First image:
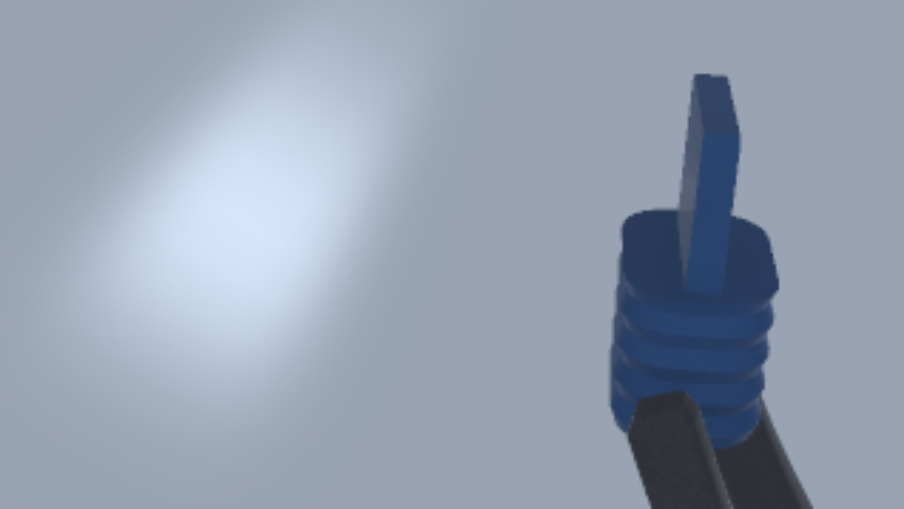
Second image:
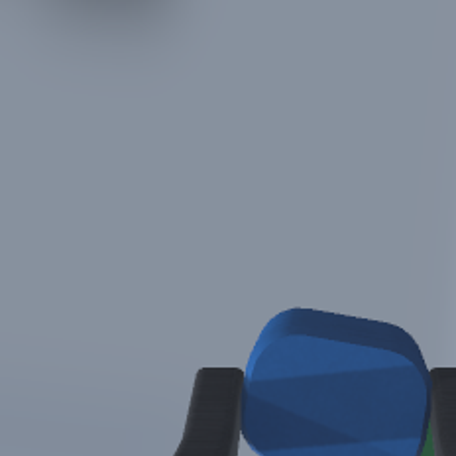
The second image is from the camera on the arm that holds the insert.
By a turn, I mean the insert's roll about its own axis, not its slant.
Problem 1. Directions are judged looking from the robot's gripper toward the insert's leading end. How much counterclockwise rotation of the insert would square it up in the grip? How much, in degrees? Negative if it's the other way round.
+10
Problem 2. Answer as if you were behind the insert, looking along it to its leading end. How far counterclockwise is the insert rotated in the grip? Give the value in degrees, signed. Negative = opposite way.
-10
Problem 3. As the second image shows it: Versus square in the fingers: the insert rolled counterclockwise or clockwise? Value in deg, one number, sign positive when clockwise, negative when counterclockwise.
+10
